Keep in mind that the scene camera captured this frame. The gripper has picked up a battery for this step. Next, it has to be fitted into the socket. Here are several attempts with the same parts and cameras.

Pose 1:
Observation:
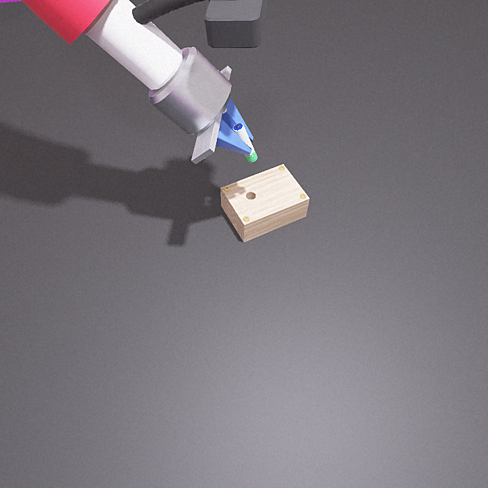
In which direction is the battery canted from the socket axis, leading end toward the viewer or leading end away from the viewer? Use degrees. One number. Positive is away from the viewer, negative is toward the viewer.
0
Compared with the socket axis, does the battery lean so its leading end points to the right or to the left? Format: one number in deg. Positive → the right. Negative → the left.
20
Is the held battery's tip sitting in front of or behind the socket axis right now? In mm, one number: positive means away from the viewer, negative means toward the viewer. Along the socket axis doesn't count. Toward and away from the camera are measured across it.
1.6
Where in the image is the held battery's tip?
(252, 158)
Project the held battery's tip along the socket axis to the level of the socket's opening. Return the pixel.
(251, 194)

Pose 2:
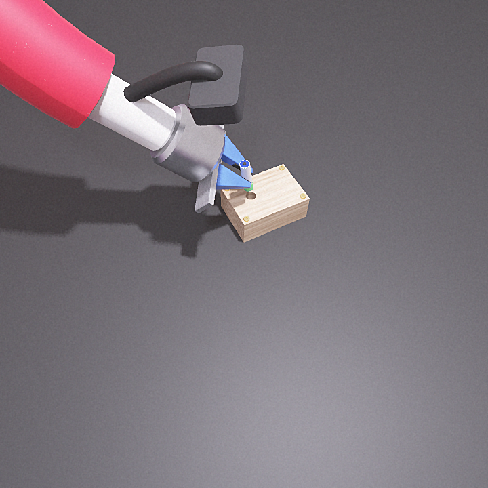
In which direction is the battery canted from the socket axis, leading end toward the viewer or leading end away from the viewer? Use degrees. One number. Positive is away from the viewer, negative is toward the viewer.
8
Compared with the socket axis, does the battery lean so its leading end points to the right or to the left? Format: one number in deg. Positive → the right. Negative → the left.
6
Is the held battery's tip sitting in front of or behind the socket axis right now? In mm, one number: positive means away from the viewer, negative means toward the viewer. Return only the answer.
0.2
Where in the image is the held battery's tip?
(248, 187)
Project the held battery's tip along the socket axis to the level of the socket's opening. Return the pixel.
(248, 195)

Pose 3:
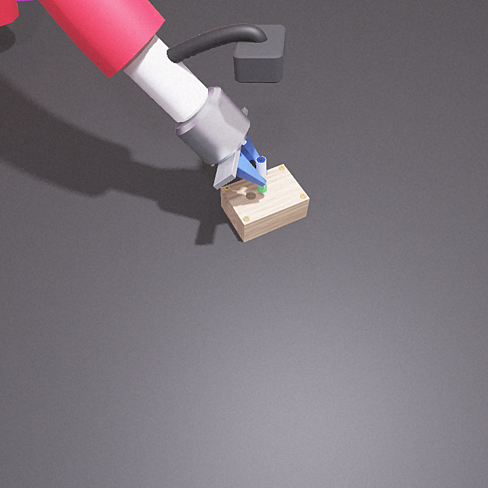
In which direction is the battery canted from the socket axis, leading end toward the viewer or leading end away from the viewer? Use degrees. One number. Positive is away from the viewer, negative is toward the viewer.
-3
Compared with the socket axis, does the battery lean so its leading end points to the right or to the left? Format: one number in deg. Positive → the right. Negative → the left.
5
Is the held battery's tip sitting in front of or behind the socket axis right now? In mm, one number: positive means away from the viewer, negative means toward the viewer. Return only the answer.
-0.6
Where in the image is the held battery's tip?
(262, 189)
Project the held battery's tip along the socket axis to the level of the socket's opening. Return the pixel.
(261, 196)

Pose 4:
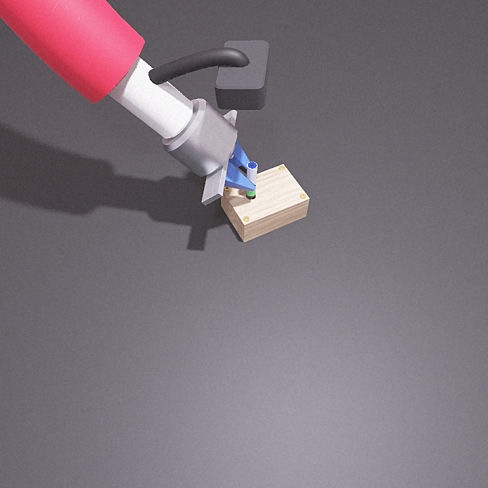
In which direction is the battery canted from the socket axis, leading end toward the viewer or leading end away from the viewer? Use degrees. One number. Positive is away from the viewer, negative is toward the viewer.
0
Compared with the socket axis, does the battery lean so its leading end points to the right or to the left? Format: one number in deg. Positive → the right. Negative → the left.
0
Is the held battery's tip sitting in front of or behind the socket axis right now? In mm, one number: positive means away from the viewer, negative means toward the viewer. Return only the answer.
0.0
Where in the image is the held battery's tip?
(250, 193)
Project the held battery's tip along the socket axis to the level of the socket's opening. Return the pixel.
(250, 195)

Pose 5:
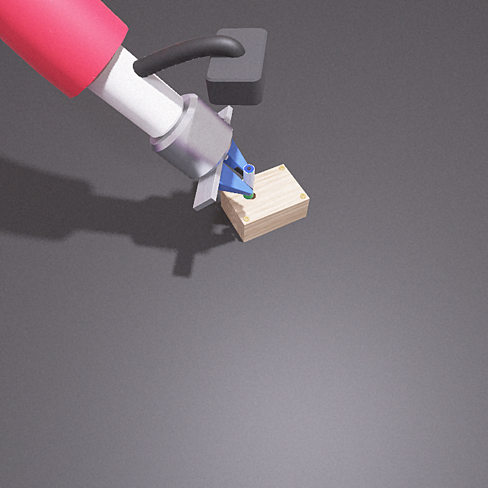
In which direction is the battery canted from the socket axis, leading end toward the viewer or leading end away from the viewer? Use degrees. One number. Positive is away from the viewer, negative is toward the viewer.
6
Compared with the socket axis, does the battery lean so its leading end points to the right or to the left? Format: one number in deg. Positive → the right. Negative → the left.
0
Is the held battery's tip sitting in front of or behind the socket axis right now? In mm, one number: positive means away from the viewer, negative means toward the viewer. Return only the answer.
-28.2
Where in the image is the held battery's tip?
(248, 195)
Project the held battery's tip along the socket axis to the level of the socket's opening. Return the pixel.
(247, 215)

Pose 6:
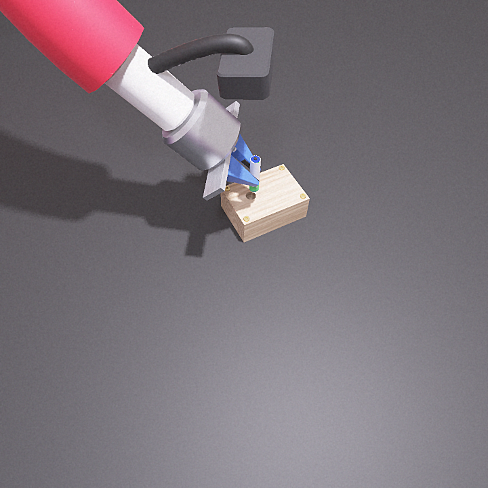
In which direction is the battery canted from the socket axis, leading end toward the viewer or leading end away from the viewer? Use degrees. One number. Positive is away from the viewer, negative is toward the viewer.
0
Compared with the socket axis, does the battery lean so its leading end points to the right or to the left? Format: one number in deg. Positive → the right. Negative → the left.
0
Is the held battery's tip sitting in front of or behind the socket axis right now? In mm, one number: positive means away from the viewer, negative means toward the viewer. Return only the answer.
-7.7
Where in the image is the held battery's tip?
(254, 188)
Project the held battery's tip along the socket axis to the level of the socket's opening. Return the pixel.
(253, 201)

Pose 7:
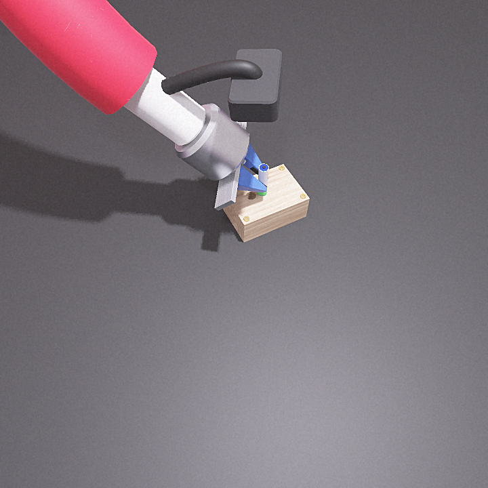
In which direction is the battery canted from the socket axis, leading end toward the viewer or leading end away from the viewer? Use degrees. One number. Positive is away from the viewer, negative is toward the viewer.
5
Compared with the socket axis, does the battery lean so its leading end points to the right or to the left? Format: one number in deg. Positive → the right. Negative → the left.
0
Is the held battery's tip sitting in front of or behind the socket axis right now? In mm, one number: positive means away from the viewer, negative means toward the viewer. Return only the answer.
4.9
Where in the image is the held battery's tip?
(262, 192)
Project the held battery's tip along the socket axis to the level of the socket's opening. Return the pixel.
(262, 192)

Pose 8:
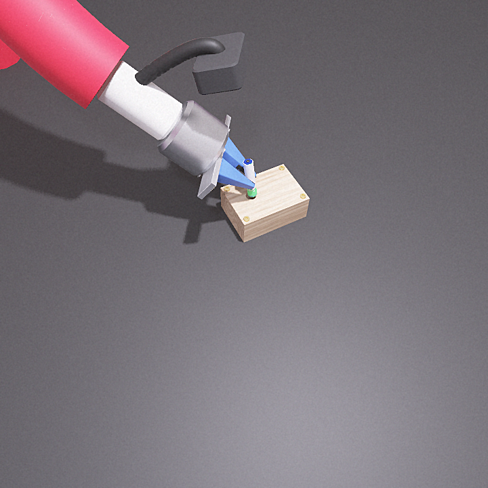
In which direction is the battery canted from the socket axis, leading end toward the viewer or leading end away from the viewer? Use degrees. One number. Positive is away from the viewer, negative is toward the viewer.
-9
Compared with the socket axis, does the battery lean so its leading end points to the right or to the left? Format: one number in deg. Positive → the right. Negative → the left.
8
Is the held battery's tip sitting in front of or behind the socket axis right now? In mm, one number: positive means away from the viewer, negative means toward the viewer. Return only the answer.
-0.3
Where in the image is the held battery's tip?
(252, 194)
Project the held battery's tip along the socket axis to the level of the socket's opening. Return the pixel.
(252, 196)
